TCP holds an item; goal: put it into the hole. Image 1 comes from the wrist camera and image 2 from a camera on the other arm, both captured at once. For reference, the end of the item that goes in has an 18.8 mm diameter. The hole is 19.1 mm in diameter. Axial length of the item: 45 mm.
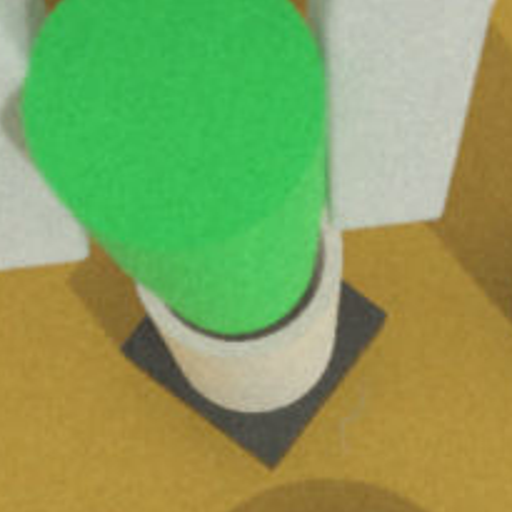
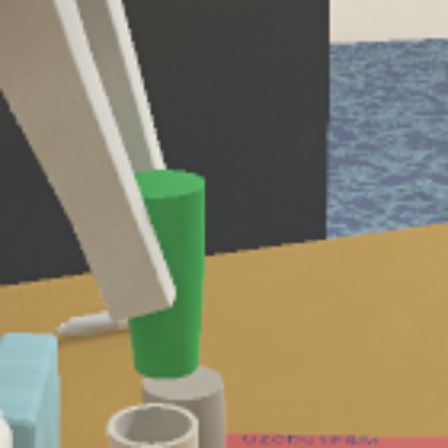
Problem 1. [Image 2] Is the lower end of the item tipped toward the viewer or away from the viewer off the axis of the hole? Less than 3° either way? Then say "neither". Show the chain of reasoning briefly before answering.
If it were straight, the item would be seen about 64° from end-on
It's seen about 62° from end-on
Its top leans 64 - 62 = 2° toward the viewer, so its lower end points away from the viewer
Answer: neither
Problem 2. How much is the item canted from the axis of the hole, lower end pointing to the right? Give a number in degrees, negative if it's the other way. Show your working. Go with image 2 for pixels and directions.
Lower end at (166, 364)
30 mm back along its center line: (162, 247)
If it were straight, that would be at (163, 246)
The difference has a component of 0.5 px to the left
At about 4.37 px/mm, that's 0.5 / 4.37 = 0.1 mm
Its top leans asin(0.1 / 30) = 0° that way
Answer: 0
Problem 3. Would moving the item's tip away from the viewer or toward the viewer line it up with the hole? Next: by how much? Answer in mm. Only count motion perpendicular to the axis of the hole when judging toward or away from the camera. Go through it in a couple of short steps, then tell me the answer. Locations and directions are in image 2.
Image 2: lower end at (166, 364), hole at (153, 424)
Image 1: lower end at (233, 252), hole at (236, 254)
Let g be the gap along the axis, d the offset away from image 2's camera, and s the offset to the right in image 2
s ≈ 3.7 mm
In image 2 it looks 14.5 mm out along the axis: 0.88 g + 0.48 d = 14.5
In image 1 it looks -0.3 mm across the axis (right is positive): 1.0 d + 0.08 s = -0.3
Solving: g = 16.8 mm, d = -0.6 mm
Answer: away, 0.6 mm
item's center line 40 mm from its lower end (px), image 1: (182, 125)
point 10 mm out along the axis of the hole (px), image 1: (232, 231)
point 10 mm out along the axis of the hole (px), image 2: (151, 388)
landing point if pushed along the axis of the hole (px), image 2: (167, 425)
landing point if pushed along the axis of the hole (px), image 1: (240, 288)
